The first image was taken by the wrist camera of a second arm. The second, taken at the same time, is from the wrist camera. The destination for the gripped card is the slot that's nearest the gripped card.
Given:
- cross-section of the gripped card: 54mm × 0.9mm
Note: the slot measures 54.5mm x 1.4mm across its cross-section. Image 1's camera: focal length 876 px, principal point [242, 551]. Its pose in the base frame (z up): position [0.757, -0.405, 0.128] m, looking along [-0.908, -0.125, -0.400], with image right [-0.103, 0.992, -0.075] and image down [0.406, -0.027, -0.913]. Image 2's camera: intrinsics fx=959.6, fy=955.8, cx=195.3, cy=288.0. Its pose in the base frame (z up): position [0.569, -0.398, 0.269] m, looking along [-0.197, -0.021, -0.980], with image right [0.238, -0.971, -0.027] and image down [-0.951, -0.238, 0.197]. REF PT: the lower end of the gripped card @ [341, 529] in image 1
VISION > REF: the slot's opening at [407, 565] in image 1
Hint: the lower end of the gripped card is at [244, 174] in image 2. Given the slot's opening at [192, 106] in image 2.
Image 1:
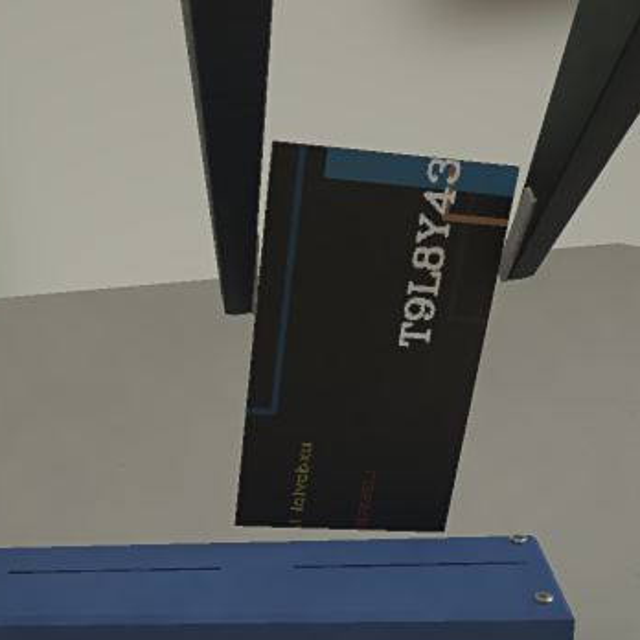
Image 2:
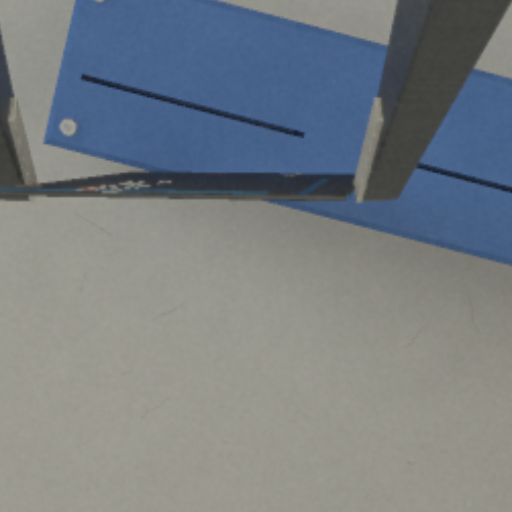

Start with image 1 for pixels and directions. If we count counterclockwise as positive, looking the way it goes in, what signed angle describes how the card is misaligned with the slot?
15°
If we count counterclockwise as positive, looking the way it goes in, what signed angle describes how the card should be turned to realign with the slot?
-15°
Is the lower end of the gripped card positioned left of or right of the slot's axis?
left
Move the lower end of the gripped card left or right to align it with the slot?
right
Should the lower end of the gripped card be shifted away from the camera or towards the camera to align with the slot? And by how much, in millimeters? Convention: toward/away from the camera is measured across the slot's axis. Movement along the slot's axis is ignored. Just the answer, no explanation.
towards, 12.1 mm
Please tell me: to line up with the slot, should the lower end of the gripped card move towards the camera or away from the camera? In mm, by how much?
towards, 12.1 mm
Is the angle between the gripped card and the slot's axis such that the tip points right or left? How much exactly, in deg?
left, 10°
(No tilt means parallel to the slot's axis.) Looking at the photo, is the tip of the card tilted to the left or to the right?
To the left.
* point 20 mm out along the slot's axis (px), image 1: [407, 485]
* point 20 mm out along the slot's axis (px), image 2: [190, 106]
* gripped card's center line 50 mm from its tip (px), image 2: [205, 184]
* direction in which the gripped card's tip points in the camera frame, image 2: [0.19, -0.15, 0.97]
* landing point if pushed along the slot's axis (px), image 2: [243, 173]
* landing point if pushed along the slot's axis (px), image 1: [341, 545]
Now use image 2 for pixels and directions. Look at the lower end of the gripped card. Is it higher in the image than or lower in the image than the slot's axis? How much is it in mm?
lower, 15.8 mm
